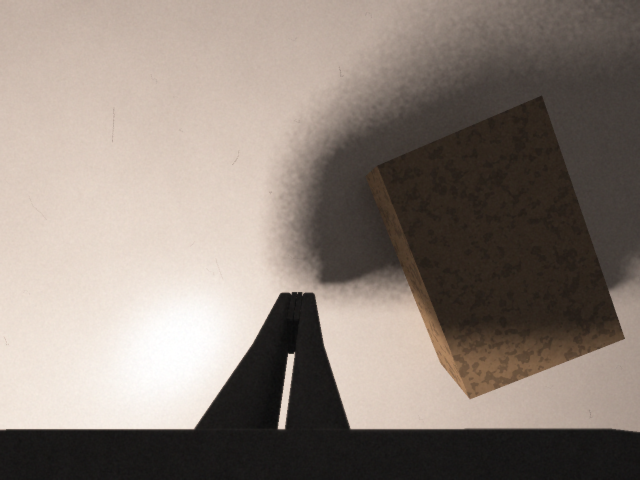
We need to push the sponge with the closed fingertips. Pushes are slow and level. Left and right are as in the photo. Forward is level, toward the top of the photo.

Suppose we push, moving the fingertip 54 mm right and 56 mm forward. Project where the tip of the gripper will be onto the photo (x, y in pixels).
[426, 175]

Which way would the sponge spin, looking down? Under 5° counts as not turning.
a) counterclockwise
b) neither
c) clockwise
c

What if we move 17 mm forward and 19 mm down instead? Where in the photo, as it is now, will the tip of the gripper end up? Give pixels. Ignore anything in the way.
[300, 262]
